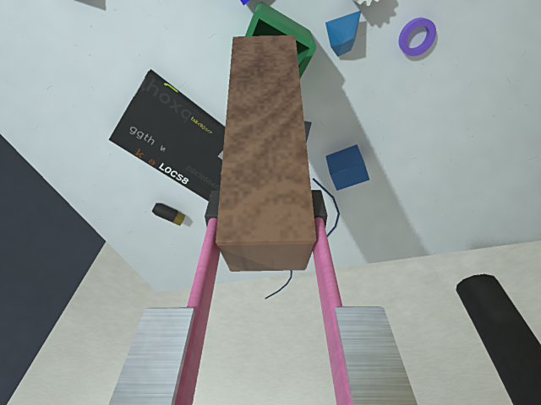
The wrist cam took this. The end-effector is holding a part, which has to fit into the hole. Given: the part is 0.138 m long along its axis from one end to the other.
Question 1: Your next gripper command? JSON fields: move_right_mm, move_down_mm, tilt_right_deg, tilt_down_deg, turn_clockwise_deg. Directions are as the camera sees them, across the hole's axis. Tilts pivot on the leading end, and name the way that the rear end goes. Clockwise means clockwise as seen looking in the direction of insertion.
{"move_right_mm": 4.8, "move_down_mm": 2.4, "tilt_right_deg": -2, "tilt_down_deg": -19, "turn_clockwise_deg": 27}
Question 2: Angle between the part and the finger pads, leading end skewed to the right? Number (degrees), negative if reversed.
-1
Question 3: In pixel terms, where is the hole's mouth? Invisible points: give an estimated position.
[272, 61]
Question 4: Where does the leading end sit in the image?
[264, 63]
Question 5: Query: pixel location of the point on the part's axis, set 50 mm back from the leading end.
[265, 116]
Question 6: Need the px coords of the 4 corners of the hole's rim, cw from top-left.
[258, 18], [310, 48], [283, 98], [236, 74]
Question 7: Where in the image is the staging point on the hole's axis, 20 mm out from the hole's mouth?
[271, 70]
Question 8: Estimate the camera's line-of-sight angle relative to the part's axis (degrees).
34 degrees
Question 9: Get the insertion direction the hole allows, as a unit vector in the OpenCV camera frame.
[0.02, -0.66, 0.75]
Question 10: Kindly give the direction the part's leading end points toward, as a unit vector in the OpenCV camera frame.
[-0.02, -0.87, 0.49]
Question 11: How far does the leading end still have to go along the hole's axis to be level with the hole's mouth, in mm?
Unclear when looking along the axis: roughly 5 to 29 mm. A look from the side would help.
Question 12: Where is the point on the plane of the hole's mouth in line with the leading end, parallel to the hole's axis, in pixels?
[265, 58]
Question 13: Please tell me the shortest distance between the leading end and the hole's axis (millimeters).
5.3 mm
